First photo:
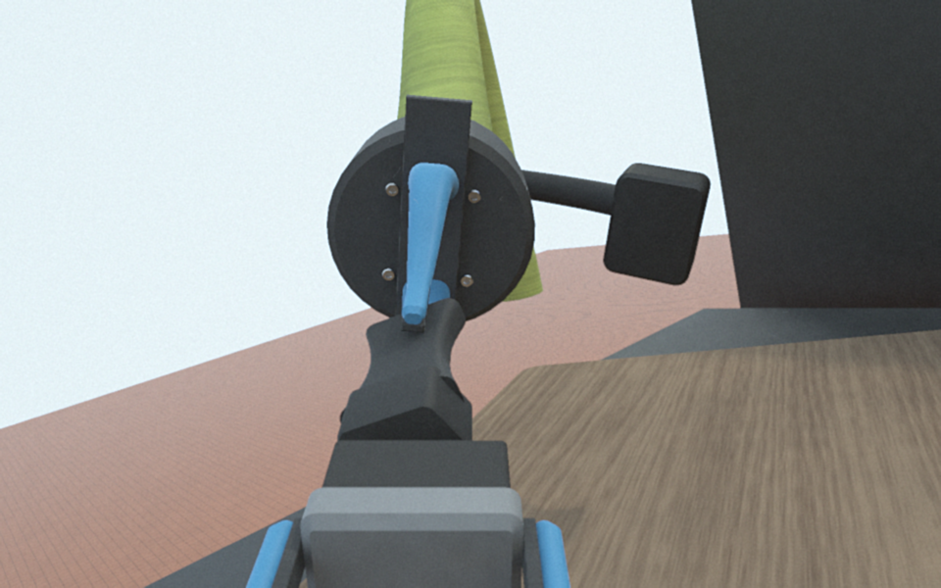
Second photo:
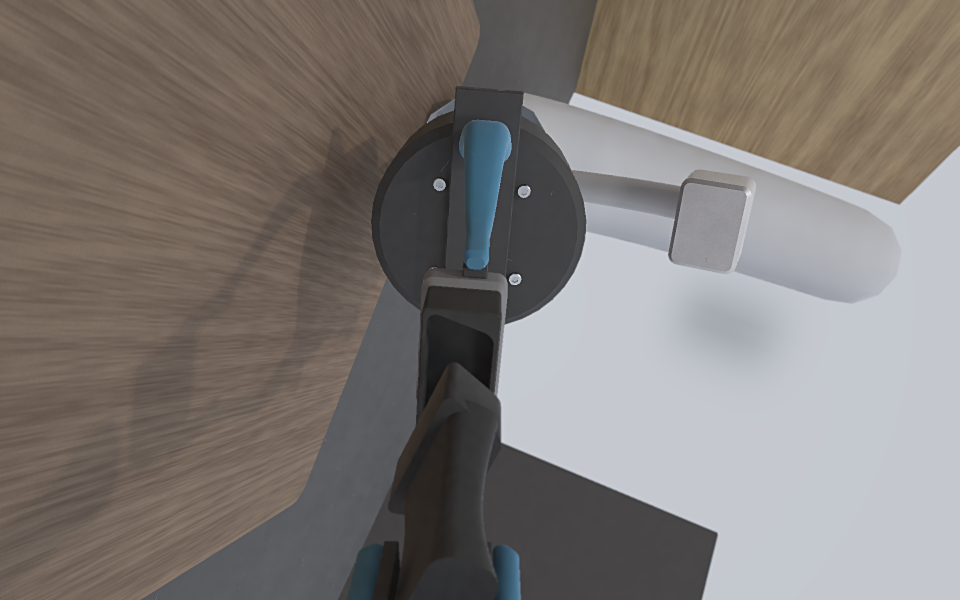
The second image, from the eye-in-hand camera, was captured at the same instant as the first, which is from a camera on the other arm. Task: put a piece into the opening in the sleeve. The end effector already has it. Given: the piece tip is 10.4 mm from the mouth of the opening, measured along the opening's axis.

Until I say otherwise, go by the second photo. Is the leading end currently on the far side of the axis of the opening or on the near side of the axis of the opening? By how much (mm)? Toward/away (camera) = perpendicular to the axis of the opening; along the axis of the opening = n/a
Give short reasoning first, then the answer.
The second photo: leading end at (452, 424), opening at (457, 377)
The first photo: leading end at (395, 446), opening at (422, 477)
Let g be the gap along the axis, d the offset away from the second photo's camera, and s the offset to the right in the second photo
s ≈ 0.1 mm
In the second photo it looks 10.2 mm out along the axis: 0.47 g + 0.88 d = 10.2
In the first photo it looks 5.8 mm out along the axis: 0.61 g - 0.11 d + 0.78 s = 5.8
Solving: g = 10.5 mm, d = 6.0 mm
=> far side, 6.0 mm
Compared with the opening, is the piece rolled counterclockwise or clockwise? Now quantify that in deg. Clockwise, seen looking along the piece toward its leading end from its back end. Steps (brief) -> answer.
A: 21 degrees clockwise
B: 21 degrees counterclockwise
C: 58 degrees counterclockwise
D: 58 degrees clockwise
Across its leading end, its midline runs from (423, 412) to (481, 436)
Matched to the opening, that would run from (420, 422) to (484, 427)
So it's rolled about 21° clockwise
=> A
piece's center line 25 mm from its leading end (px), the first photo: (406, 384)
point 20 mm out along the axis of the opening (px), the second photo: (452, 424)
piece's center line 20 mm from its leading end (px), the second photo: (446, 481)
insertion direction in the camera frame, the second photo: [0.02, -0.37, 0.93]
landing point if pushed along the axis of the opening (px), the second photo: (455, 400)
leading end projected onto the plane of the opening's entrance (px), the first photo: (390, 478)
